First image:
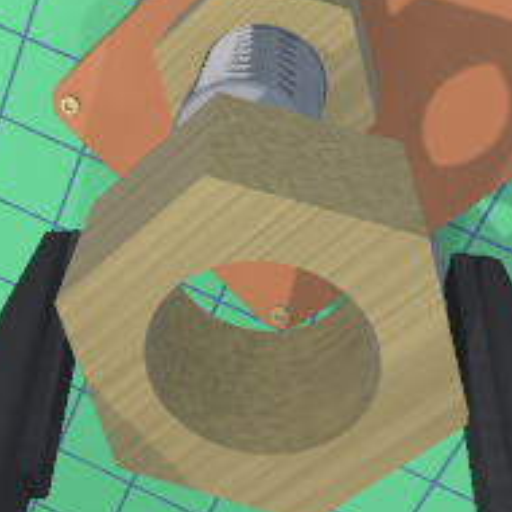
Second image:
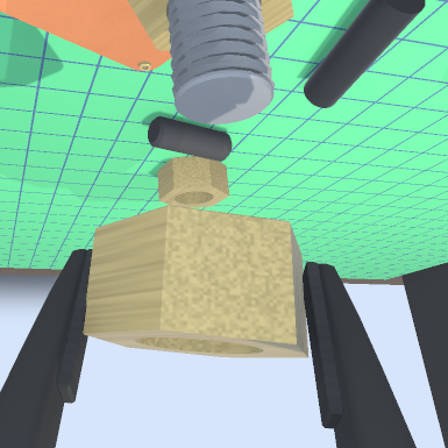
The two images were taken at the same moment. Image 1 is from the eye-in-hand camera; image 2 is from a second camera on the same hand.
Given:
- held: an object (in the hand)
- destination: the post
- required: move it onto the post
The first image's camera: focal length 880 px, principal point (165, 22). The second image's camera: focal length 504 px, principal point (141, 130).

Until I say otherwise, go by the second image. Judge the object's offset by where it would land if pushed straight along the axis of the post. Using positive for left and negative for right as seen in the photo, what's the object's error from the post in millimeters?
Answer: +7.9 mm
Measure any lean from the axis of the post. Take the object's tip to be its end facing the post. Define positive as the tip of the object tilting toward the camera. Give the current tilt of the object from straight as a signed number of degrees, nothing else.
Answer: -2
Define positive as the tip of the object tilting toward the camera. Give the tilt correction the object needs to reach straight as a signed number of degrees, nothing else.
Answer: 2
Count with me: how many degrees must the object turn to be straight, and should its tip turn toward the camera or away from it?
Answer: 2 degrees, toward the camera.
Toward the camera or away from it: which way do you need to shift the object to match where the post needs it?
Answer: Toward
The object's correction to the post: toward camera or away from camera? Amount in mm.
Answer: Toward camera, 1.5 mm.
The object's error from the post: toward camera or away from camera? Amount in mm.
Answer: Away from camera, 1.5 mm.
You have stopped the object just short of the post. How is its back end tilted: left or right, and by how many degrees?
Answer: Left, 6°
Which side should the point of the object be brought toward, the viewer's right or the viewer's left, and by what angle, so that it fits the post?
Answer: The viewer's left, 6°
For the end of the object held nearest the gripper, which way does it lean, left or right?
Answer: left
